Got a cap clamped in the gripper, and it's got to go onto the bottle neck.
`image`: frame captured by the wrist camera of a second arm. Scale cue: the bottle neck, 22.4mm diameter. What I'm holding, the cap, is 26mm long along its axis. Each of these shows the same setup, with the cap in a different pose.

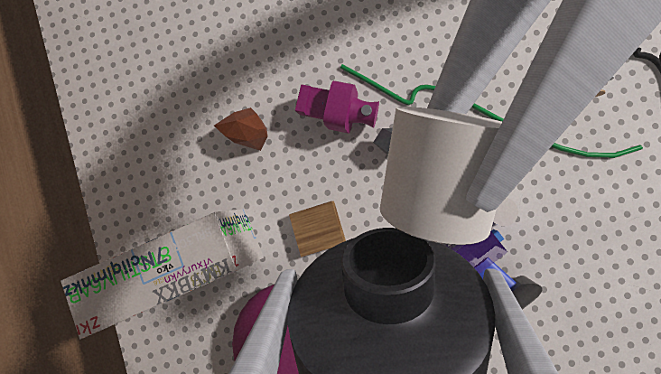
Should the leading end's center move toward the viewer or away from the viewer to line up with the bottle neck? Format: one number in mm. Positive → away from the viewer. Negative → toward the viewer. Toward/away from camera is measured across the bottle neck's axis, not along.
-10.2
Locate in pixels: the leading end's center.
(433, 217)
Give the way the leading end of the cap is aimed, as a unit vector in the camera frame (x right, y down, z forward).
[-0.14, 0.95, 0.26]

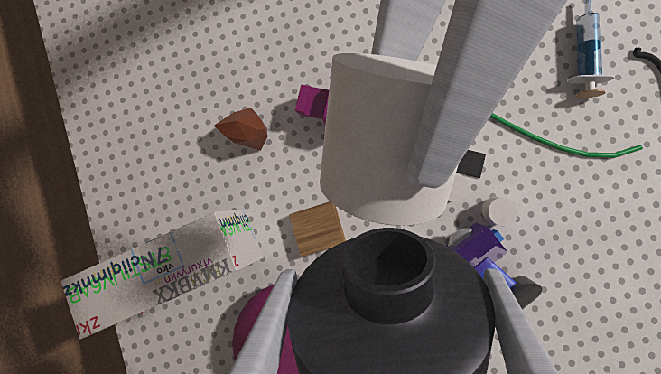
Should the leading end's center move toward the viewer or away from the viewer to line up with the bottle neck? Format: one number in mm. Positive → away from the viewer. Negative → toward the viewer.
-1.9
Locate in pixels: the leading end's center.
(383, 188)
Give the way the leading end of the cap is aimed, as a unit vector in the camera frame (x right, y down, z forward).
[-0.15, 0.90, 0.42]

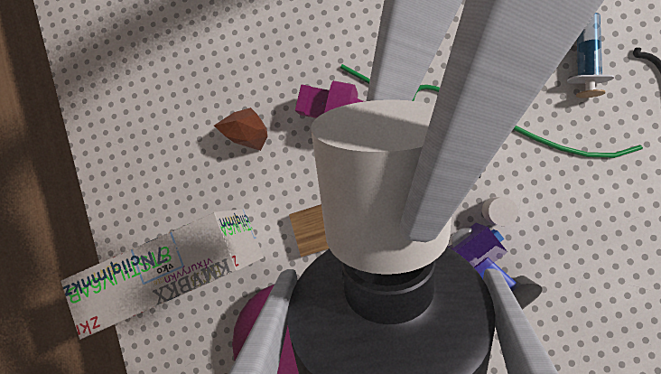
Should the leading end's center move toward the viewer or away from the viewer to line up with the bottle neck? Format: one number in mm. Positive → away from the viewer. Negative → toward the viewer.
0.0
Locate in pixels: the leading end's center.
(387, 229)
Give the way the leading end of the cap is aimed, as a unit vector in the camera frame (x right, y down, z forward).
[0.05, 0.88, 0.46]

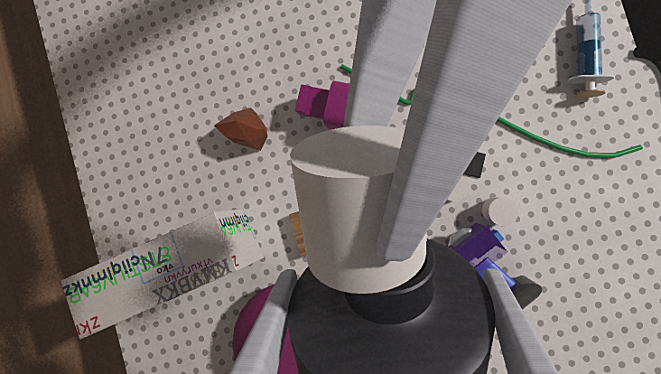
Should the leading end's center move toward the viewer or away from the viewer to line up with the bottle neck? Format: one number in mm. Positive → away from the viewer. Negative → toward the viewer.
-0.3
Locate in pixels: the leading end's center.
(366, 249)
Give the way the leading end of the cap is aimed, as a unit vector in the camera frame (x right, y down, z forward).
[0.05, 0.90, 0.42]

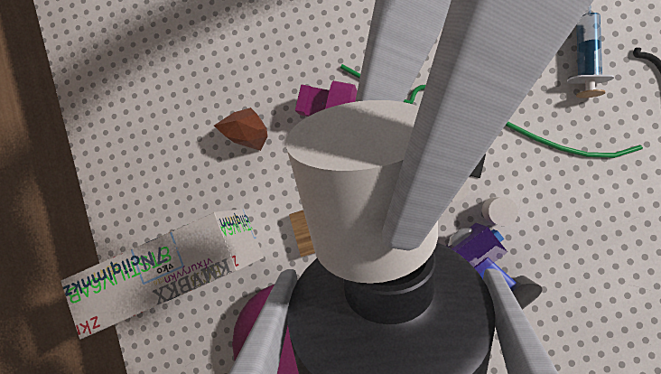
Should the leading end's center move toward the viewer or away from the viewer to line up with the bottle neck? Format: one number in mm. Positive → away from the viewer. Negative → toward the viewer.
+0.9
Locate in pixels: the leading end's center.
(375, 232)
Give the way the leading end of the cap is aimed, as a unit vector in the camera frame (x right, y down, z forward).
[0.11, 0.84, 0.53]

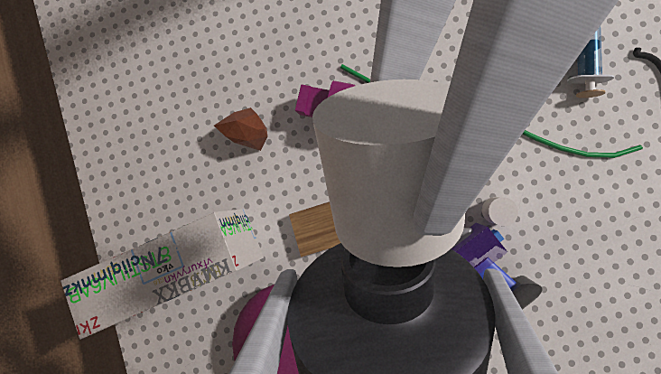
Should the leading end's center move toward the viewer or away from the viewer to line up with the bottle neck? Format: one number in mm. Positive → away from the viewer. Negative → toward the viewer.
+1.1
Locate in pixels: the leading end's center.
(398, 217)
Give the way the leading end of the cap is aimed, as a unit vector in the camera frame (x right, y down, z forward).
[0.10, 0.84, 0.54]

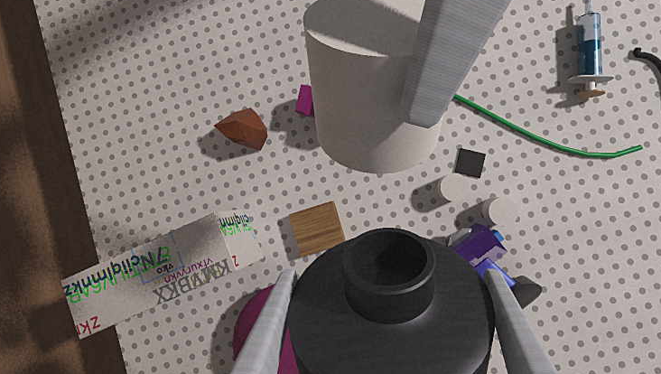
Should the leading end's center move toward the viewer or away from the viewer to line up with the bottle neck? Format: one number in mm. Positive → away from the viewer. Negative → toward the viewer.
-11.7
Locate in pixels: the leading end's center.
(377, 130)
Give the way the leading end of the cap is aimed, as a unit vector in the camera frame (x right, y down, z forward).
[-0.02, 0.68, 0.73]

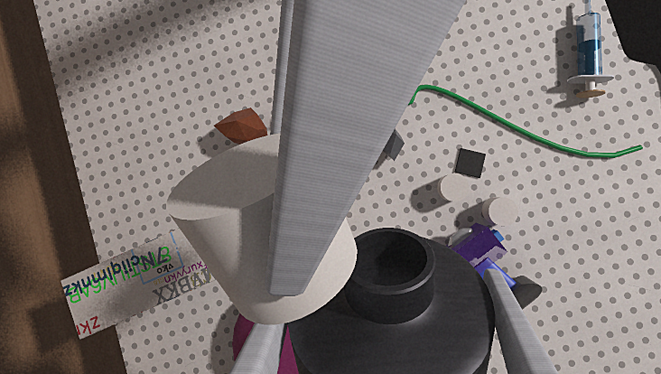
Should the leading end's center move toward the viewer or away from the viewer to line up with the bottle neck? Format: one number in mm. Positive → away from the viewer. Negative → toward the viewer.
+3.0
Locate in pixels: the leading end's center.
(296, 267)
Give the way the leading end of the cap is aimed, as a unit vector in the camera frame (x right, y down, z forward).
[0.26, 0.83, 0.49]
